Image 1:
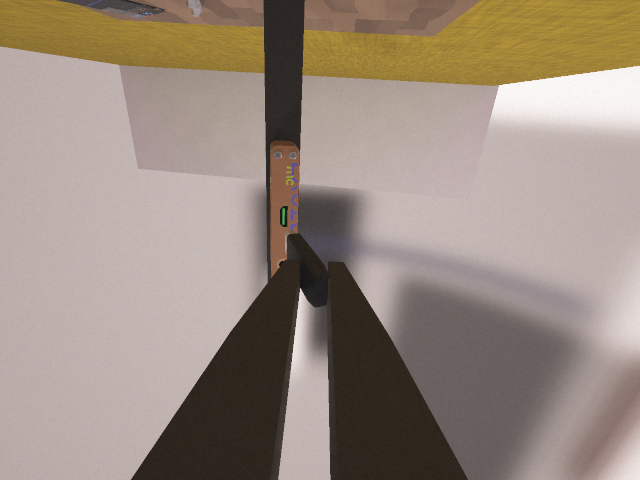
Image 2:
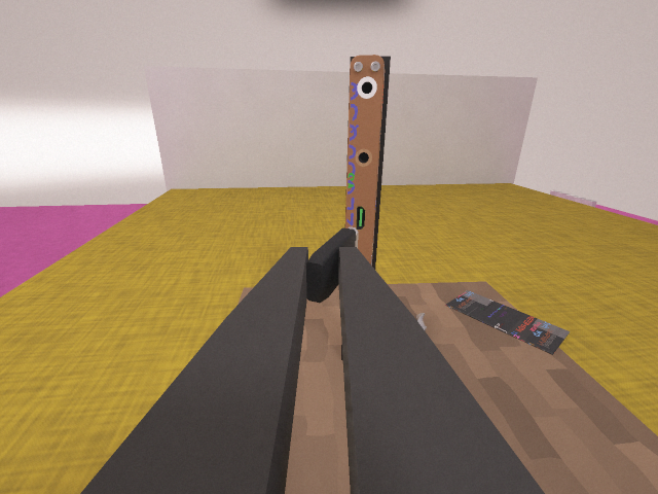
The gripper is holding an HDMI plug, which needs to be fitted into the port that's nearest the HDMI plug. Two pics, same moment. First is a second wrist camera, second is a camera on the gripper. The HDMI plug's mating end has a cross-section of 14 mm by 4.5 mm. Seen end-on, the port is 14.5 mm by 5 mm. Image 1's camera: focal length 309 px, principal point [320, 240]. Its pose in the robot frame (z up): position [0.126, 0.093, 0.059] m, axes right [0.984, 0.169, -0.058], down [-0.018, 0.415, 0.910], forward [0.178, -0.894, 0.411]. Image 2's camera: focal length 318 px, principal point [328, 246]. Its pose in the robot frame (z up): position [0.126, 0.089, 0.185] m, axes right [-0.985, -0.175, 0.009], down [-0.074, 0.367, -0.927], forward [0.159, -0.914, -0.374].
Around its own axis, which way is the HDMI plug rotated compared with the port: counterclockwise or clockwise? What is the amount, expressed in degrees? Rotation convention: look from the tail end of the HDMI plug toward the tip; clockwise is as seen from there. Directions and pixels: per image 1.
Counterclockwise, 0.5 degrees
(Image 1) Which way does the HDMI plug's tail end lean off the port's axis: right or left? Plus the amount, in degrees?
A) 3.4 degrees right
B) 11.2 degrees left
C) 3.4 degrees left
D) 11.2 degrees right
D
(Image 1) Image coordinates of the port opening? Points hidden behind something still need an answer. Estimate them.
[283, 216]
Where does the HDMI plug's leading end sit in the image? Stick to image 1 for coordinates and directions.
[288, 242]
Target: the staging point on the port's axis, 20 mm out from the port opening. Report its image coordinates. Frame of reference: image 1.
[285, 228]
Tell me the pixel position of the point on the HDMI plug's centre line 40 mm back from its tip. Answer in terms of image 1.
[314, 280]
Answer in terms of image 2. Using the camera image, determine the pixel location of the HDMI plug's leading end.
[353, 240]
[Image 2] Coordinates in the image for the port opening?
[360, 218]
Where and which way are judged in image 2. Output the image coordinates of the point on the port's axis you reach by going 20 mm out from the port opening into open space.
[357, 228]
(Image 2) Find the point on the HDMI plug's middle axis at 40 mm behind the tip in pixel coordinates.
[322, 273]
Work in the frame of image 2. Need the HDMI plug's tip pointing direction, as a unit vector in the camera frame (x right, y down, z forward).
[0.37, -0.34, 0.87]
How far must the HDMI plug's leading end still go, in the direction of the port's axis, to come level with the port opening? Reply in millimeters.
39.4 mm
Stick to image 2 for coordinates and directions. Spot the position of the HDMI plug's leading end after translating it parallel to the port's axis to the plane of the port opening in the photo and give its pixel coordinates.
[360, 218]
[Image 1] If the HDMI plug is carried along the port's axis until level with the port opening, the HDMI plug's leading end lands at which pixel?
[284, 216]
